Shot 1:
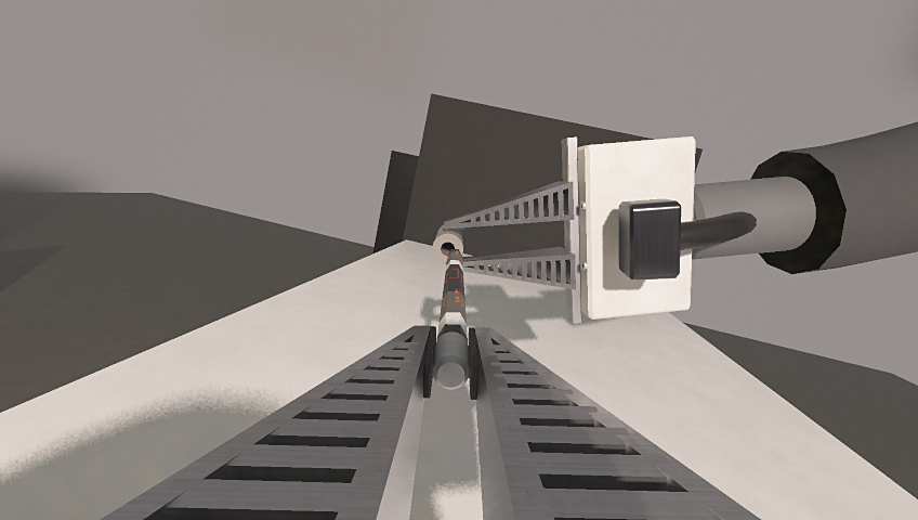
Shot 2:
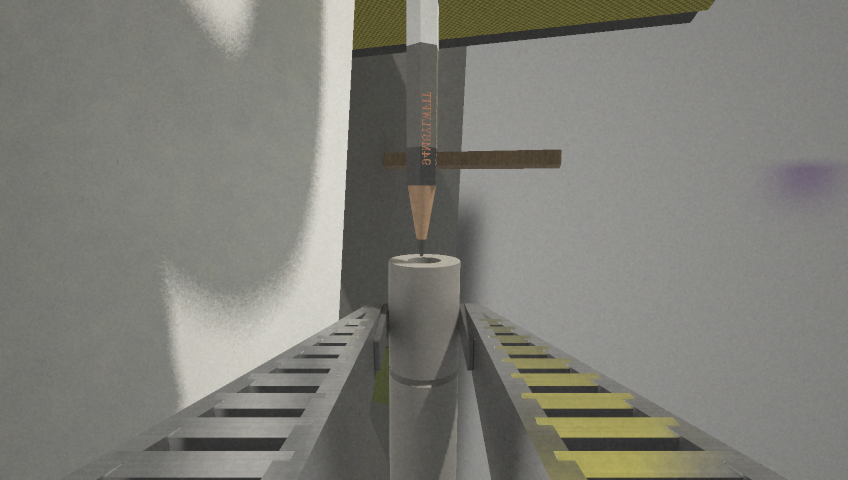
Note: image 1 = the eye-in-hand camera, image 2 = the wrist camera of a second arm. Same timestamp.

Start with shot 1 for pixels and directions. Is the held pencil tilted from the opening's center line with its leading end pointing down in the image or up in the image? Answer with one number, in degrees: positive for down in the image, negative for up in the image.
0.0
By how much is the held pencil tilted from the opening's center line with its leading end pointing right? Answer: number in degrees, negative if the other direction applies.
0.0
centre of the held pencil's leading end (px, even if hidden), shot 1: x=455, y=250
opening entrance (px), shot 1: x=447, y=249
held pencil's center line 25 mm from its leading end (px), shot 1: x=454, y=258
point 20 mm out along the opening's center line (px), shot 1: x=446, y=255
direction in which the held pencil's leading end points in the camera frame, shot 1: [0.00, -0.19, 0.98]
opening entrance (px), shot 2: x=424, y=260
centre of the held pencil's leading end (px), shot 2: x=421, y=256
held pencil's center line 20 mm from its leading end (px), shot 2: x=421, y=166
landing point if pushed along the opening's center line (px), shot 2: x=421, y=263
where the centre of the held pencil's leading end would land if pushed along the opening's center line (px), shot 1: x=455, y=249
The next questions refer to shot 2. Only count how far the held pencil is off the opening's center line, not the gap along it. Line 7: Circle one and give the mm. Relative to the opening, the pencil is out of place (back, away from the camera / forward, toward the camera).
Forward, toward the camera, 4.0 mm
